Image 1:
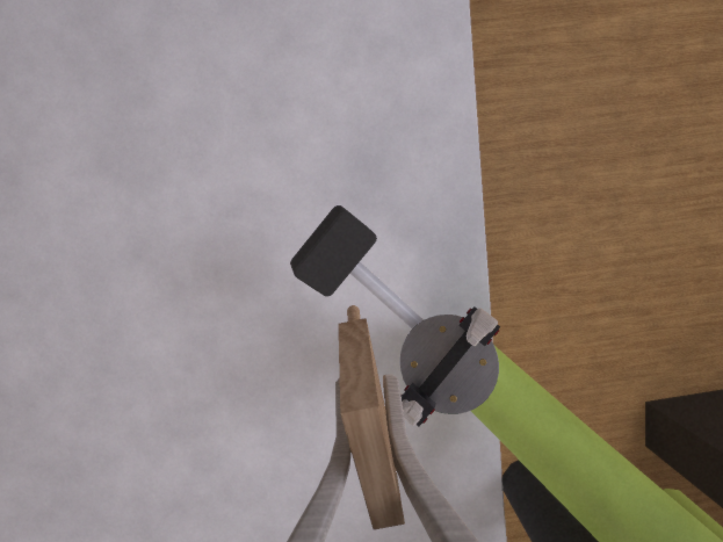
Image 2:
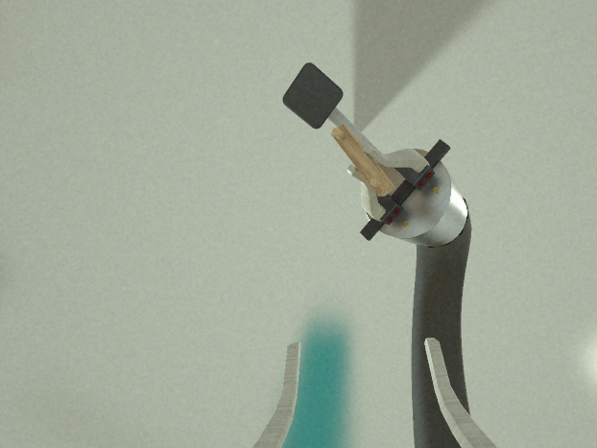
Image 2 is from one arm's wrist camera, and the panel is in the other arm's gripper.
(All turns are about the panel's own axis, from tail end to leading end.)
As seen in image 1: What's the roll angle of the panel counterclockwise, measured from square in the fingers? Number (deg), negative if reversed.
11
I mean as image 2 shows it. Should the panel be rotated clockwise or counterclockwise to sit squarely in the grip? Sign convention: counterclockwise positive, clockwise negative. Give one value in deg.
11
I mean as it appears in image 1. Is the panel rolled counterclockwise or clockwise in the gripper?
counterclockwise
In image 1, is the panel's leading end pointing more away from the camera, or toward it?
away
